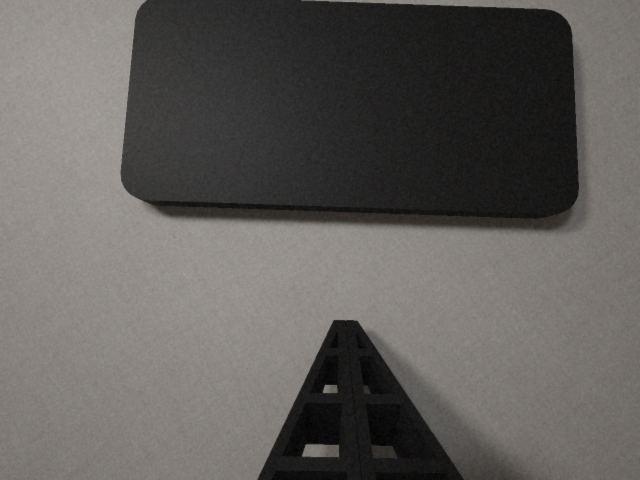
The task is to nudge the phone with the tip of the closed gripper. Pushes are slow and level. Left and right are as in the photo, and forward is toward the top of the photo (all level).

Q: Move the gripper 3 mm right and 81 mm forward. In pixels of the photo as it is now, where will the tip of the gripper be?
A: (352, 112)

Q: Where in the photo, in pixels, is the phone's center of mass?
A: (350, 107)

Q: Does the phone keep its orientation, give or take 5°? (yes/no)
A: yes
